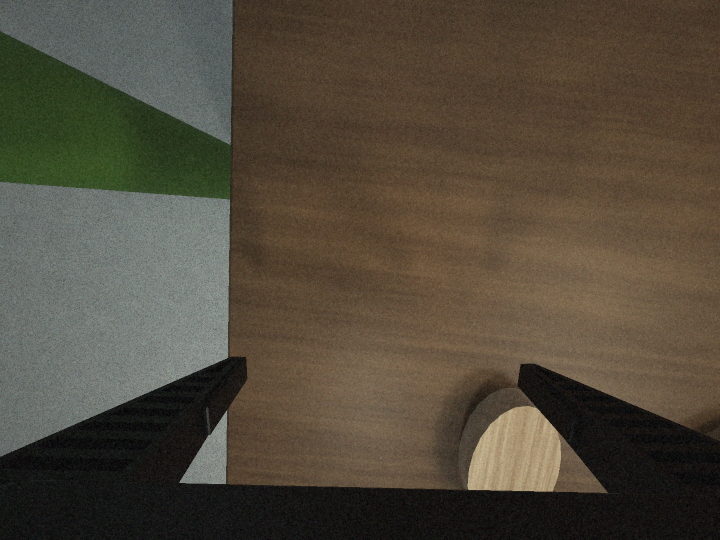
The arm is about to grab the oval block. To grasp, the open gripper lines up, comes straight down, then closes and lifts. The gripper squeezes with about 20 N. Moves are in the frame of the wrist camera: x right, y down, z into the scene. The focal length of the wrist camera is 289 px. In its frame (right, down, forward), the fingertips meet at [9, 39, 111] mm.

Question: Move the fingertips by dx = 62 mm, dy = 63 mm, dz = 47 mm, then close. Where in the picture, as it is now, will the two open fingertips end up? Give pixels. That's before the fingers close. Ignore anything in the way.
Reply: [394, 453] and [584, 458]

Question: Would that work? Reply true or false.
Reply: true

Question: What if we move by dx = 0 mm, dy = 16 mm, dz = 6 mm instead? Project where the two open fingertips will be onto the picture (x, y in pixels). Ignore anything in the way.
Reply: [252, 401] and [510, 407]

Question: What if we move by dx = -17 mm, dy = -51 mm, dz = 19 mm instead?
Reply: [227, 239] and [457, 245]
